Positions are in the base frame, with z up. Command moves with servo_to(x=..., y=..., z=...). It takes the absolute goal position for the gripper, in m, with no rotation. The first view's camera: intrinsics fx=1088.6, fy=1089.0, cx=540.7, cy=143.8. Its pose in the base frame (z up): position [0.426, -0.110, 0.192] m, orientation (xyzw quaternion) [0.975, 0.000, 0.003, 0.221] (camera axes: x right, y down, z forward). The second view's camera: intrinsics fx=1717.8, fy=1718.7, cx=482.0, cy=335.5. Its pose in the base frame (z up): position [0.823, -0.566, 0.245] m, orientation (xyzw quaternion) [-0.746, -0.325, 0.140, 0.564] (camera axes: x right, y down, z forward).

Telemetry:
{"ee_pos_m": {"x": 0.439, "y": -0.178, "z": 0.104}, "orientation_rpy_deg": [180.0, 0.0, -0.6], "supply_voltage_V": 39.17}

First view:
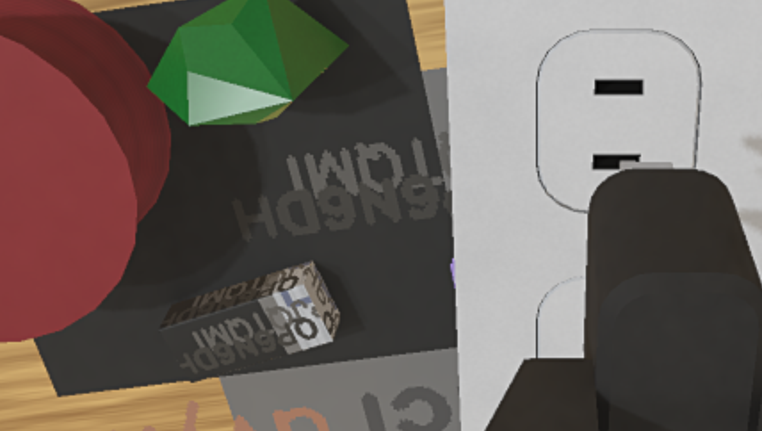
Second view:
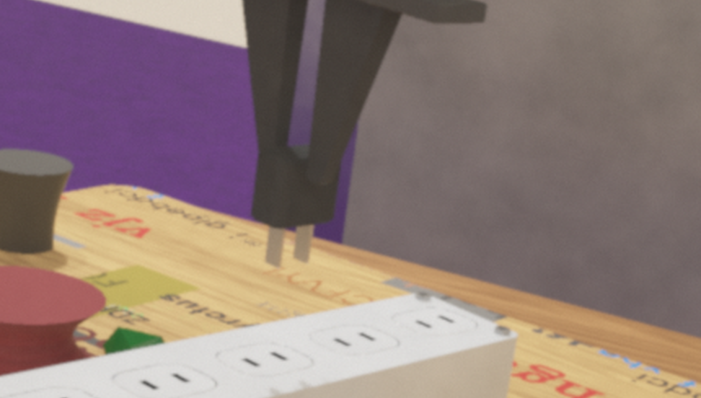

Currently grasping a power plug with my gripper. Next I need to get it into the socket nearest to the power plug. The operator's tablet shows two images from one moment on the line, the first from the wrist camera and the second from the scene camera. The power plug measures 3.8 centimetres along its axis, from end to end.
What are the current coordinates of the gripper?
{"x": 0.439, "y": -0.178, "z": 0.104}
